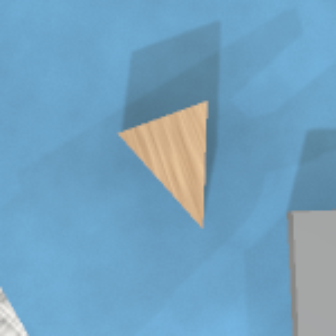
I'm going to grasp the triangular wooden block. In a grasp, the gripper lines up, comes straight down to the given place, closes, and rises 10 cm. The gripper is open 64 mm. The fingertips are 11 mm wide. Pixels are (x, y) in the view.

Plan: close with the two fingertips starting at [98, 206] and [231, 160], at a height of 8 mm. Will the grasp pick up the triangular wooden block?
Yes.
